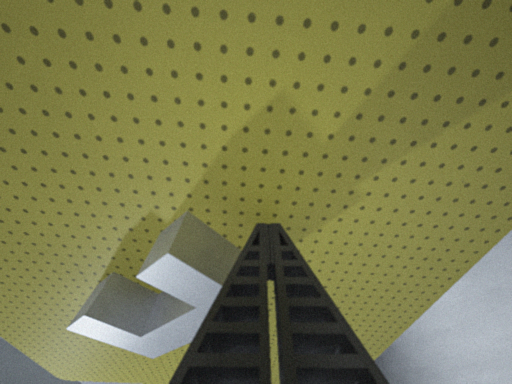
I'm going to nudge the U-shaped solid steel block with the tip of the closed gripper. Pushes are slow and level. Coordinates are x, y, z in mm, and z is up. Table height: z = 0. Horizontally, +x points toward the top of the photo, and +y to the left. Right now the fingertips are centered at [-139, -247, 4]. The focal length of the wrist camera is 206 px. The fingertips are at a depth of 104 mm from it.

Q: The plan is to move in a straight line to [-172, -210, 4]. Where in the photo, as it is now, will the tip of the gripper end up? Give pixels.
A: [204, 271]

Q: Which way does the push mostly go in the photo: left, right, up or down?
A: left

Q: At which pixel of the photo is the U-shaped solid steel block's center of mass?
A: [174, 299]

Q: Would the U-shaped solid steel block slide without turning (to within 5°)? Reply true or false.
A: true
